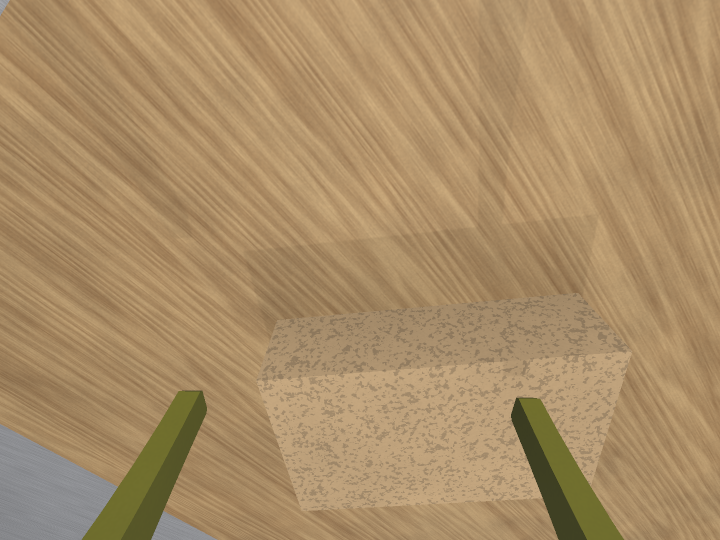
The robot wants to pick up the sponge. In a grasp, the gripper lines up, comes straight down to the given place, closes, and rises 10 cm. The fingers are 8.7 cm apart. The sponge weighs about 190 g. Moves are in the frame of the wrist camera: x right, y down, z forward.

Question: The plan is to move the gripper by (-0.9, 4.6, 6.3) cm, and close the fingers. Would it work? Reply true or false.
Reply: false

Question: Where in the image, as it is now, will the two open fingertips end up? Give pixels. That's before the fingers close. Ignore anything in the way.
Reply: (243, 451) and (435, 455)

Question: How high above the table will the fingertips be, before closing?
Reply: 0.6 cm

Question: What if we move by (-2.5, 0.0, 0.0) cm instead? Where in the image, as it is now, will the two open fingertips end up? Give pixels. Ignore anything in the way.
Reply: (116, 399) and (424, 406)
